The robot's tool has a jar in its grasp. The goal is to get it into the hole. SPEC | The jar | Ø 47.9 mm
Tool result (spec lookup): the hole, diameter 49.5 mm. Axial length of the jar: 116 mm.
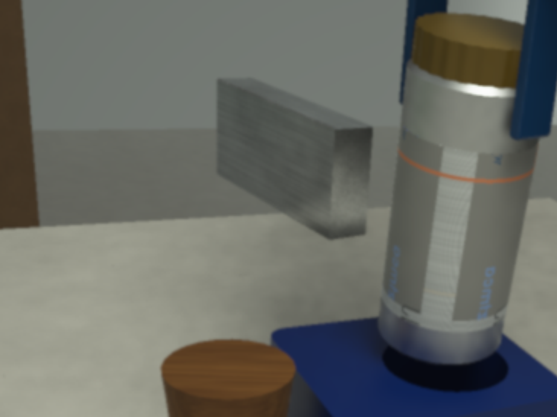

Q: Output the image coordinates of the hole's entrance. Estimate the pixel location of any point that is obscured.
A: (445, 361)

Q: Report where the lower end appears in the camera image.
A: (439, 333)

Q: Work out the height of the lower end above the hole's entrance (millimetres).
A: 10 mm

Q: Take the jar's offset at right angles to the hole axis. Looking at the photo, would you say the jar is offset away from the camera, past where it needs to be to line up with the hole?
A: Yes

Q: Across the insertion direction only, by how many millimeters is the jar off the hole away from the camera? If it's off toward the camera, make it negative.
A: +3 mm

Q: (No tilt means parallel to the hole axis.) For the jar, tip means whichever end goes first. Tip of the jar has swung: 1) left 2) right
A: 1

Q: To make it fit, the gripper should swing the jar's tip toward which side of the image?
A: Right

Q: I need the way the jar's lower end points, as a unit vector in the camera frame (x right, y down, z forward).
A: [-0.13, 0.85, 0.50]

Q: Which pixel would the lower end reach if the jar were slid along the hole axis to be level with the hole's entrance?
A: (436, 356)

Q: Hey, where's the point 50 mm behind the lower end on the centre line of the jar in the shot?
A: (457, 215)

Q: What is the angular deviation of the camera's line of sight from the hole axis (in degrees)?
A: 64 degrees

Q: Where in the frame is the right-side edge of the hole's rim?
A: (508, 368)

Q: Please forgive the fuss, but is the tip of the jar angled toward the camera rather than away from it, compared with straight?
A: No

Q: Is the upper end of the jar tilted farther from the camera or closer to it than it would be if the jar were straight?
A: closer
